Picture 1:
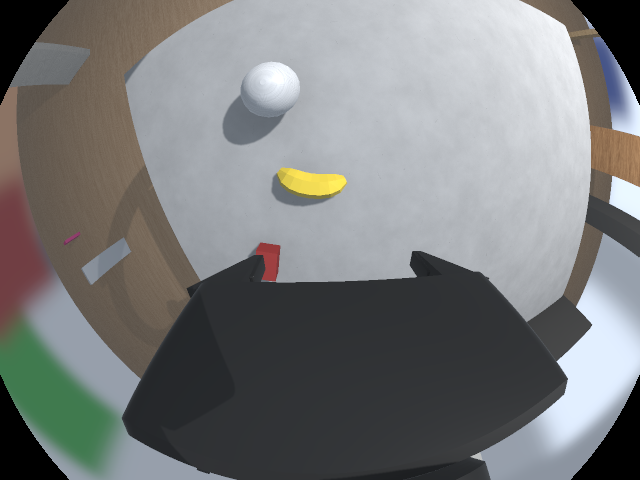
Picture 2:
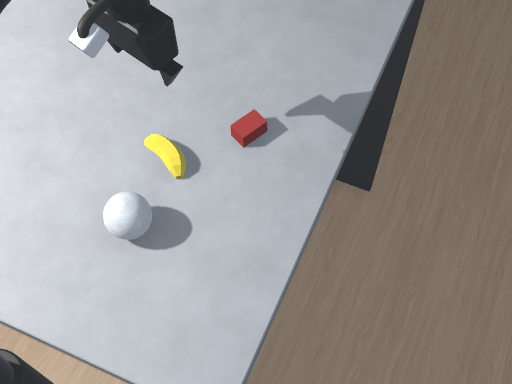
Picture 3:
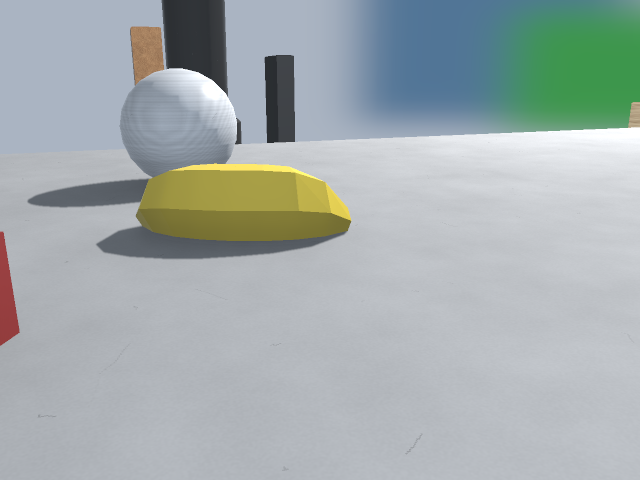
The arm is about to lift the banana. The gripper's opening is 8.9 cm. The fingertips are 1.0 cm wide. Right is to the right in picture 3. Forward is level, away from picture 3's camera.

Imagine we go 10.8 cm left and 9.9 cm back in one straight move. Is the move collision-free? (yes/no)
yes
